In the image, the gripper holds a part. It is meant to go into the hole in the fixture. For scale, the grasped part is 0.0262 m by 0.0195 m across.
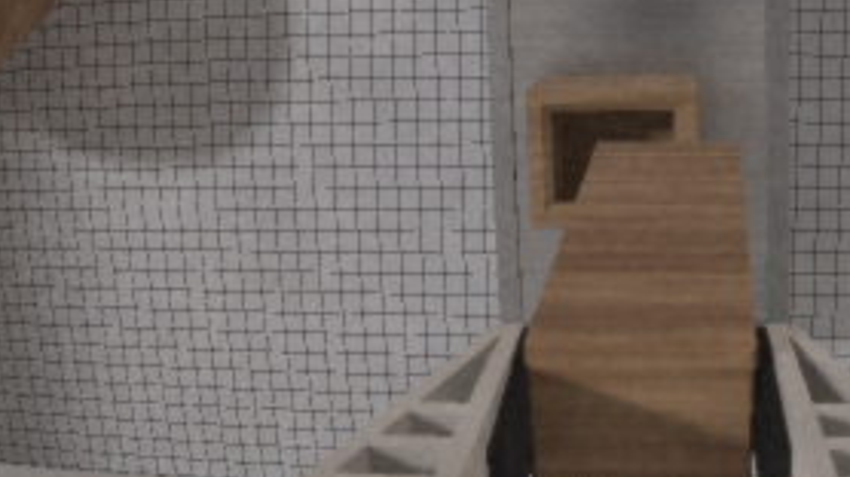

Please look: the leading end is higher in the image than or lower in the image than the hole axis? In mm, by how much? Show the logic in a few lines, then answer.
Leading end at [668, 191], hole at [613, 158]
Gap along the axis ≈ 36.9 mm
Pushed straight in, it lands at [666, 159]
Its miss has a component of 1.6 px toward the bottom of the picture
Scale that way ≈ 4.49 px/mm
Offset = 1.6 / 4.49 = 0.4 mm
=> lower, 0.4 mm

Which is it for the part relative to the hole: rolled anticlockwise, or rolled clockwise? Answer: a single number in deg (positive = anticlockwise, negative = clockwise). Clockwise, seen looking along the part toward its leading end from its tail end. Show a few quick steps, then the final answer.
Across its leading end, its midline runs from [601, 190] to [735, 192]
Matched to the hole, that would run from [601, 191] to [735, 191]
So it's rolled about 1° clockwise
=> -1

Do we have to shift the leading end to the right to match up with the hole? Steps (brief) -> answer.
Leading end at [668, 191], hole at [613, 158]
Gap along the axis ≈ 36.9 mm
Pushed straight in, it lands at [666, 159]
Its miss has a component of 53.5 px to the right
Scale that way ≈ 4.55 px/mm
Offset = 53.5 / 4.55 = 11.8 mm
=> no

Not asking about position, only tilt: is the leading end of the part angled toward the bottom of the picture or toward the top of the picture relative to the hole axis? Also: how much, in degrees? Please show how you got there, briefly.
Leading end at [668, 191]
50 mm back along its center line: [655, 295]
If it were straight, that would be at [671, 257]
The difference has a component of 38.8 px toward the bottom of the picture
At about 6.66 px/mm, that's 38.8 / 6.66 = 5.8 mm
Its tail end leans asin(5.8 / 50) = 7° that way, so its leading end points toward the top of the picture
=> up, 7 deg
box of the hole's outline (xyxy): [549, 110, 675, 205]
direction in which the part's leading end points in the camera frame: [0.04, -0.34, 0.94]
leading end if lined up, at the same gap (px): [605, 189]
